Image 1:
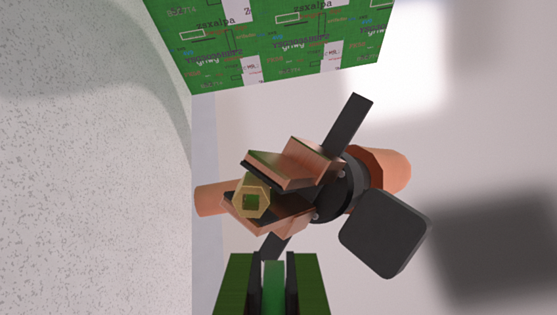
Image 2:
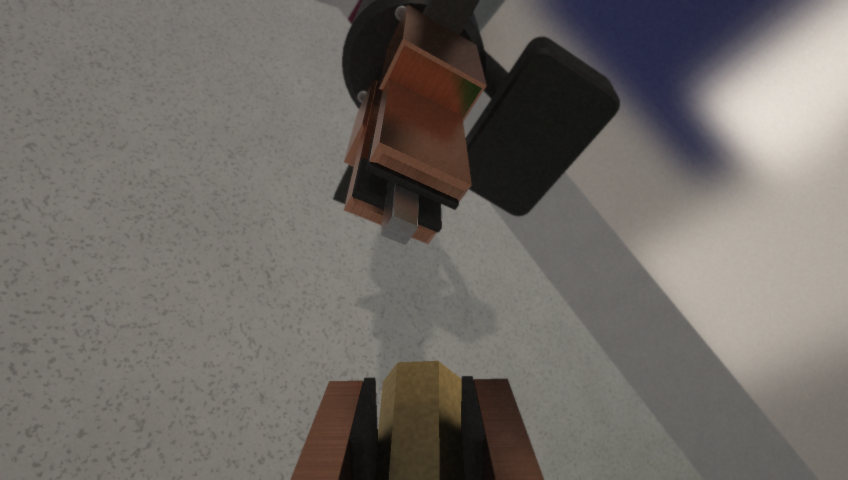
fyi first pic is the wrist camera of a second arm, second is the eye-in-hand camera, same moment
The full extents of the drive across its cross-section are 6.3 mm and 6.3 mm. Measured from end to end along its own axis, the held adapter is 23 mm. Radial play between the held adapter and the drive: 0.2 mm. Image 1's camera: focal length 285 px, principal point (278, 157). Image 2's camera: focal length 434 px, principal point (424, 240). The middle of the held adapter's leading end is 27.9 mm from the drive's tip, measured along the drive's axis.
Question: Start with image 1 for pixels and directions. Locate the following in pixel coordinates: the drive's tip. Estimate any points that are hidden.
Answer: (274, 269)
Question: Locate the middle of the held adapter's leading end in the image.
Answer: (250, 202)
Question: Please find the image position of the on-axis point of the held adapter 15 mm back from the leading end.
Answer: (253, 190)
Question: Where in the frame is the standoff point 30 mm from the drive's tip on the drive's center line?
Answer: (275, 226)
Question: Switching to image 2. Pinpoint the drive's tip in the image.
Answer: (399, 230)
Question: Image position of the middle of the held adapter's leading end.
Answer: (421, 379)
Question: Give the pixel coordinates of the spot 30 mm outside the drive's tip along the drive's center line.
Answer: (390, 346)
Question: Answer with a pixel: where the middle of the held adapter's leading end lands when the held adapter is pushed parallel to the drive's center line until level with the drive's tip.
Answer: (423, 274)
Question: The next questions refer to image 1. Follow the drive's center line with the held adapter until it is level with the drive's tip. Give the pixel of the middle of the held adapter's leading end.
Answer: (241, 236)
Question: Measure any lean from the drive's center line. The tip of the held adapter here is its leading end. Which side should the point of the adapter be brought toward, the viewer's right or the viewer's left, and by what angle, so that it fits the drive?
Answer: The viewer's left, 2°
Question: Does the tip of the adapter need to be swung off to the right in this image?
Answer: No.
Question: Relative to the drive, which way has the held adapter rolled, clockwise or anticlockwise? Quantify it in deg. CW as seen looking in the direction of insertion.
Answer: 4° anticlockwise
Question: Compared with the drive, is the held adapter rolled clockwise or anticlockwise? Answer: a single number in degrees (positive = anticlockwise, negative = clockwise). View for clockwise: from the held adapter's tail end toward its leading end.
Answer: 4
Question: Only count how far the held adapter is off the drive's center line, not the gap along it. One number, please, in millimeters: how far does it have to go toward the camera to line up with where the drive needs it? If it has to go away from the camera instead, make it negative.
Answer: -10 mm
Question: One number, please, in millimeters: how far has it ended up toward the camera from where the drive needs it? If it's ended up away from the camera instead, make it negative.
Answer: +10 mm
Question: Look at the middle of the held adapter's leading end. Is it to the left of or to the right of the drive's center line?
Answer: left
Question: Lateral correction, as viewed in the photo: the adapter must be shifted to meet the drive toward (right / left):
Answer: Right
